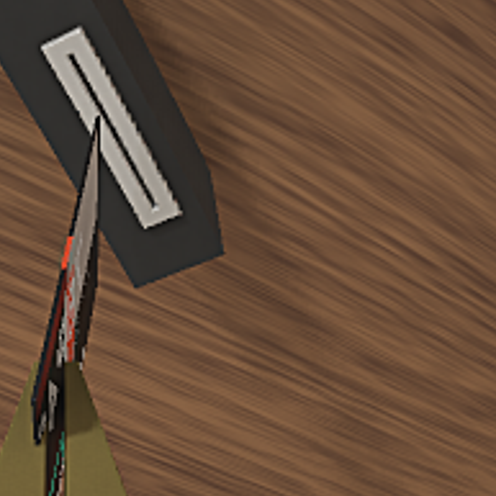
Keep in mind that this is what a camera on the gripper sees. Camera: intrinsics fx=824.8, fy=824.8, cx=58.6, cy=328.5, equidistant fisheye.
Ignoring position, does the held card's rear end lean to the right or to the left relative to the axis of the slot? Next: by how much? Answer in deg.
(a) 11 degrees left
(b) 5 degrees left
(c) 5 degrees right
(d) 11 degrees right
b
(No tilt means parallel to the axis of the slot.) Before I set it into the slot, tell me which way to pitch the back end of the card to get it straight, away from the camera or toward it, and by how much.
Toward the camera by 8°
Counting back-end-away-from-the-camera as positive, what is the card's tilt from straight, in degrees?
8 degrees
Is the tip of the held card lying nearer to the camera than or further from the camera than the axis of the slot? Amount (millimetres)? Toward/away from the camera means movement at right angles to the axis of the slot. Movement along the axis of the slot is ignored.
3.9 mm further
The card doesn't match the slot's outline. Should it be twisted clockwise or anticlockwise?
anticlockwise
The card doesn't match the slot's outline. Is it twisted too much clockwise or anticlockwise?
clockwise
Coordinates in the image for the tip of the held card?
(97,204)
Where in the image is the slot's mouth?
(114,134)
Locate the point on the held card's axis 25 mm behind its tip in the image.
(84,269)
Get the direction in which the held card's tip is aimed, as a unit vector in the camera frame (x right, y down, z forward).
[0.15, -0.72, 0.68]
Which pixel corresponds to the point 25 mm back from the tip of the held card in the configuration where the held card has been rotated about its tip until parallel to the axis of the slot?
(93,258)
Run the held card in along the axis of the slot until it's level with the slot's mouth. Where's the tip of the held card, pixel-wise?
(101,146)
